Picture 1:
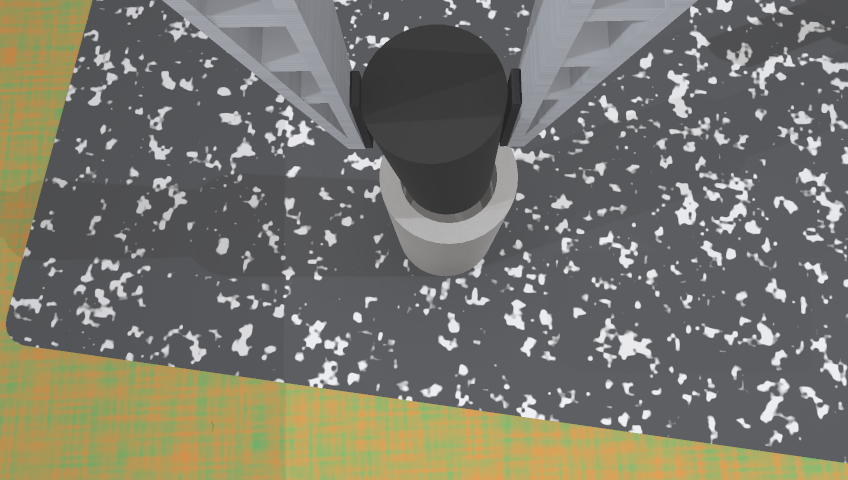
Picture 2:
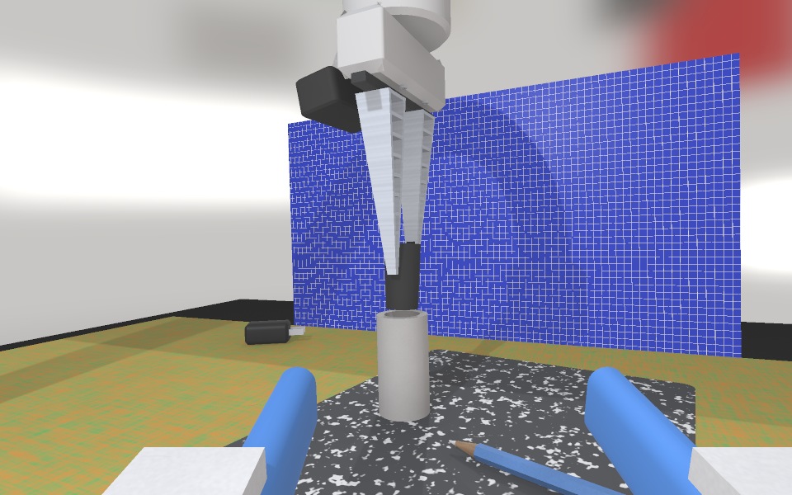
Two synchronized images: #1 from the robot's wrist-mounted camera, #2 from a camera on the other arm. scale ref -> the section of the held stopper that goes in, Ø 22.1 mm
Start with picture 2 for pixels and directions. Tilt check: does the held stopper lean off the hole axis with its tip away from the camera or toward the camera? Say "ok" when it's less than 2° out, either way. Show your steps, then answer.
If it were straight, the held stopper would be seen about 81° from end-on
It's seen about 84° from end-on
Its back end leans 84 - 81 = 3° away from the camera, so its tip points toward the camera
Answer: Toward

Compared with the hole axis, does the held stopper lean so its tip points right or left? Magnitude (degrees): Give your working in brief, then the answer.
Tip at [402, 308]
30 mm back along its center line: [402, 261]
If it were straight, that would be at [400, 261]
The difference has a component of 1.4 px right
At about 1.57 px/mm, that's 1.4 / 1.57 = 0.9 mm
Its back end leans asin(0.9 / 30) = 2° that way, so its tip points left
Answer: Left, 2°
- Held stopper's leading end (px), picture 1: [447, 171]
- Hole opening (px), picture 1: [448, 175]
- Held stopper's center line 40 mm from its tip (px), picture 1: [433, 94]
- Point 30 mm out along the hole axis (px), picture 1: [451, 126]
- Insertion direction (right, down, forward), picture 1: [0.01, 0.18, 0.98]
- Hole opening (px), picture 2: [402, 313]
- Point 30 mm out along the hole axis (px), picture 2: [400, 266]
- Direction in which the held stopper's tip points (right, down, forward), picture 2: [0.00, 1.00, -0.04]
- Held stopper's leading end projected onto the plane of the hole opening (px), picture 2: [402, 313]
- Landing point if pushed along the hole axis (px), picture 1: [447, 175]
